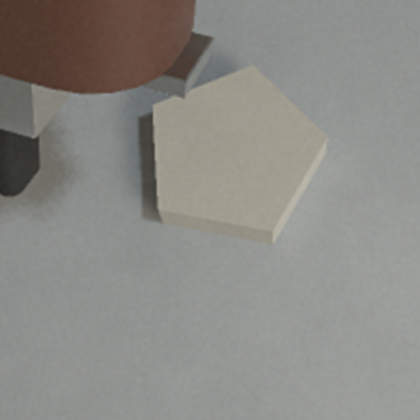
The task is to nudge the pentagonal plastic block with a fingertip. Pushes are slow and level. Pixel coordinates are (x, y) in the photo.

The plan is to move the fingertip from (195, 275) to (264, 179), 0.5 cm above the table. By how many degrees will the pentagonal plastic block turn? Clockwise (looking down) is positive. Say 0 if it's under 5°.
-21
